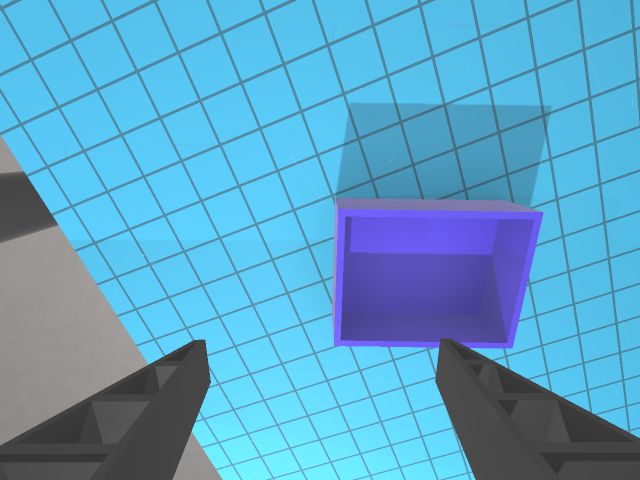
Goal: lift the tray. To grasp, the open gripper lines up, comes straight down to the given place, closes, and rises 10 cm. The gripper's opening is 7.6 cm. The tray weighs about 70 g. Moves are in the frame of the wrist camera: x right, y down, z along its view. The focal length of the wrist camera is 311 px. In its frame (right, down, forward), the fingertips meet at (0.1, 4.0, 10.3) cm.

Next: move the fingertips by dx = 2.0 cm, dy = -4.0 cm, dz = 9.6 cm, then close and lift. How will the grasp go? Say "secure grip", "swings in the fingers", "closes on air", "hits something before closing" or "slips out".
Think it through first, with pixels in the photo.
Open fingertips: (293, 240) and (411, 239)
Their height above the table: 1.0 cm
Way in: clear.
The fingers overlap it by 2.7 cm from their tips.
Width at the pads: 0.4 cm
Once gripped, the pads press on it head-on.
Weight: about 70 g
Center of mass: (419, 268), 5.6 cm horizontally from the middle of where it's gripped
The pads can hold that.
Answer: secure grip

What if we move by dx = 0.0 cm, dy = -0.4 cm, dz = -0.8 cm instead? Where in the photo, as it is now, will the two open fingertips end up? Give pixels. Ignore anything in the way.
(198, 359) and (448, 358)

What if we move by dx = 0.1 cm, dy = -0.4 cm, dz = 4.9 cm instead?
(246, 314) and (402, 313)

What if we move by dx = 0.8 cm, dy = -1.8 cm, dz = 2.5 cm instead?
(250, 293) and (435, 292)

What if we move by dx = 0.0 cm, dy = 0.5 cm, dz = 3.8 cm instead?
(238, 340) and (406, 339)
